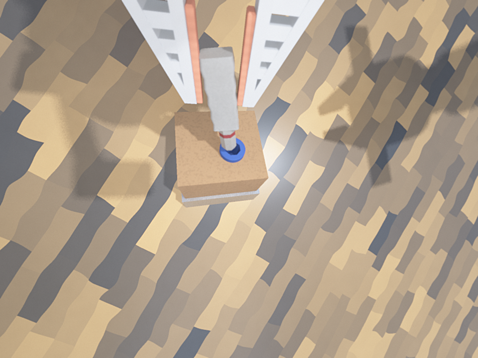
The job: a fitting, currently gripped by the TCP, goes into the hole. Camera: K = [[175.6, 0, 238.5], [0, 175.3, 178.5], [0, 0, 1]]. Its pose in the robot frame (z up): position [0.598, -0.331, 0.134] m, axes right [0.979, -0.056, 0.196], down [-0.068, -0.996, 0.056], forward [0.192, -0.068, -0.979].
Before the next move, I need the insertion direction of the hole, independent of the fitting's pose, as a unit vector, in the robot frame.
[0.01, -0.38, -0.93]
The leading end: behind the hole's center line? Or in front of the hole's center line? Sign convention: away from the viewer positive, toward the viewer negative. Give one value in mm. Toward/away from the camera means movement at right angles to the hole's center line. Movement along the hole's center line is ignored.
-1.5
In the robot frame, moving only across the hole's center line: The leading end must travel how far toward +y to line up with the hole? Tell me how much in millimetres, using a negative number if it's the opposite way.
+0.8
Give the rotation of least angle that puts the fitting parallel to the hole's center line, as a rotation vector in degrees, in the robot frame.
[16, 9, -4]
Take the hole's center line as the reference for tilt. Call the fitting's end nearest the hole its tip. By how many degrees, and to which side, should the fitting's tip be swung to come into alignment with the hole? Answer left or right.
14 degrees, left
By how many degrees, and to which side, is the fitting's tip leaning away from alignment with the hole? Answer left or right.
14 degrees, right
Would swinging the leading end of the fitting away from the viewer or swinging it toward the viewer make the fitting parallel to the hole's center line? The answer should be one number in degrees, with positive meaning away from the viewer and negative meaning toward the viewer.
+12
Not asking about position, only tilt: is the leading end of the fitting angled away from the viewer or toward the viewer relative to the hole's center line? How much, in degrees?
Toward, 12°
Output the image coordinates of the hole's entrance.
(232, 148)
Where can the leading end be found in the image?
(229, 146)
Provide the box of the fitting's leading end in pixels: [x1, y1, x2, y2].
[223, 142, 234, 150]
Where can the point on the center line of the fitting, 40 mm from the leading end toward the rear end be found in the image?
(217, 60)
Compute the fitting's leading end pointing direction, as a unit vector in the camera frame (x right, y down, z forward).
[0.05, 0.55, 0.84]
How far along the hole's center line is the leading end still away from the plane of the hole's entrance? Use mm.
3.6 mm
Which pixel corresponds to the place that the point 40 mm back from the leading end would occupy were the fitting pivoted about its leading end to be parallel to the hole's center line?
(242, 81)
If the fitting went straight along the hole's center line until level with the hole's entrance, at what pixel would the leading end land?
(228, 149)
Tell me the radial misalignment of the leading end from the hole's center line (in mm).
2.5 mm
